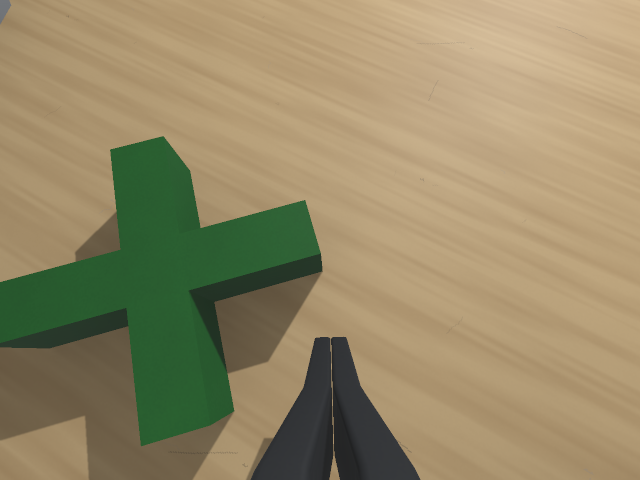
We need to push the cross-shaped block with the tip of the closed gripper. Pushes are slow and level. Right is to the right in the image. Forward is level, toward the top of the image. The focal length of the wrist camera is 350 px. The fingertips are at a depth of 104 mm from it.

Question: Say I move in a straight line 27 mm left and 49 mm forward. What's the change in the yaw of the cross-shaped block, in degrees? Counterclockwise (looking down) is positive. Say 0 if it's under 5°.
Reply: 29
